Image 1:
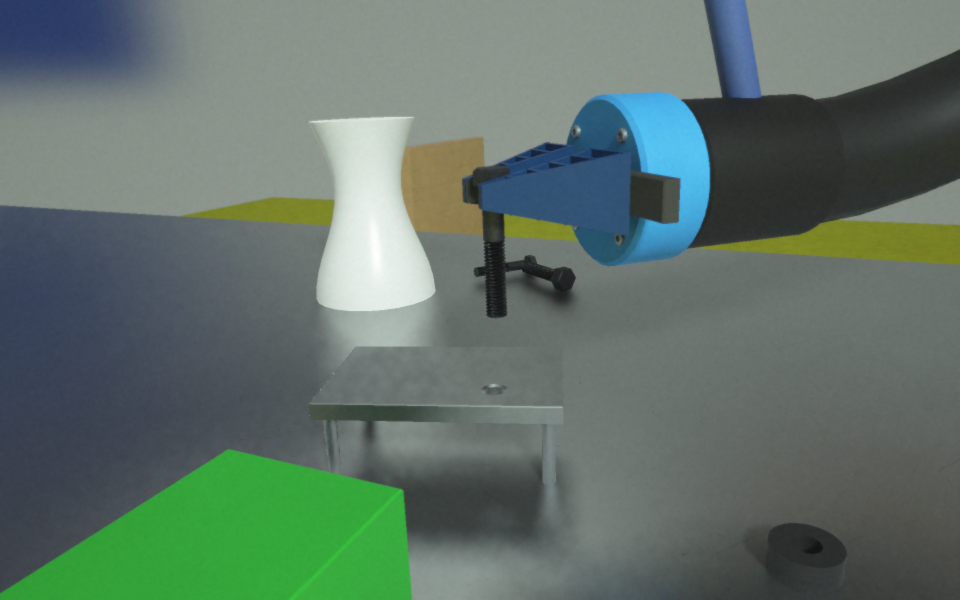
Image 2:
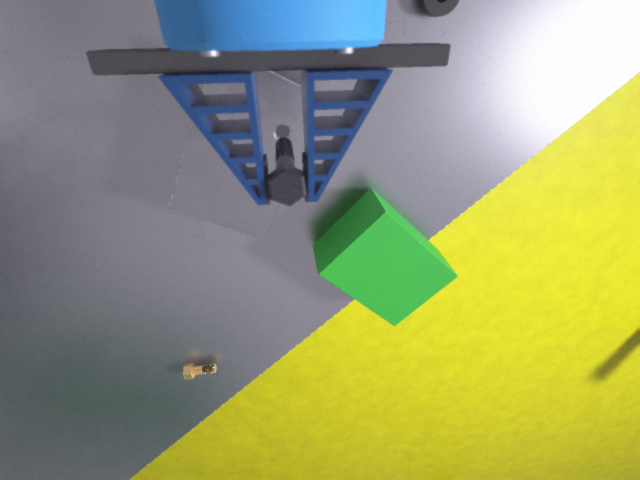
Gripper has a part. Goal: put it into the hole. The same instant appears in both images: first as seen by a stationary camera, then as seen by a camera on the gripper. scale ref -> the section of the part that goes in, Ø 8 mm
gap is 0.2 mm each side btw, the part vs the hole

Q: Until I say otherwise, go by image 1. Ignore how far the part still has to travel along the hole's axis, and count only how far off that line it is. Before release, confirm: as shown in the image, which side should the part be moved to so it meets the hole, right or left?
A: Left
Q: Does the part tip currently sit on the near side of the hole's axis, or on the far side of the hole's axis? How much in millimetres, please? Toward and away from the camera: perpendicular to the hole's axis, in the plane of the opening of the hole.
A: Far side, 1 mm
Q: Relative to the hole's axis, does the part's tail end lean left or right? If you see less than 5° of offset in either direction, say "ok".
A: ok
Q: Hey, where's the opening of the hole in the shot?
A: (494, 389)
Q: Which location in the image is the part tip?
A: (496, 315)
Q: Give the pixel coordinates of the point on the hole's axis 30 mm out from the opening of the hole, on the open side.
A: (491, 314)
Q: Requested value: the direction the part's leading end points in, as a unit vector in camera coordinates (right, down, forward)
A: [0.04, 0.96, 0.28]
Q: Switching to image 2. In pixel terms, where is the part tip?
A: (283, 144)
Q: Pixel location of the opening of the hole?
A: (282, 133)
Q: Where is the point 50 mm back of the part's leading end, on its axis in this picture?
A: (286, 184)
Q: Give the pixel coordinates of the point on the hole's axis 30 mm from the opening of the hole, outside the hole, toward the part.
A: (284, 149)
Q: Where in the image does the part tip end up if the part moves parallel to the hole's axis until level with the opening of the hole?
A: (282, 130)
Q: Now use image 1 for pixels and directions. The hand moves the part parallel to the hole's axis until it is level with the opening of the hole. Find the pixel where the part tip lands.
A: (499, 388)
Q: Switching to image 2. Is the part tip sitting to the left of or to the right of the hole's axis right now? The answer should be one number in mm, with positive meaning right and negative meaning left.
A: 0
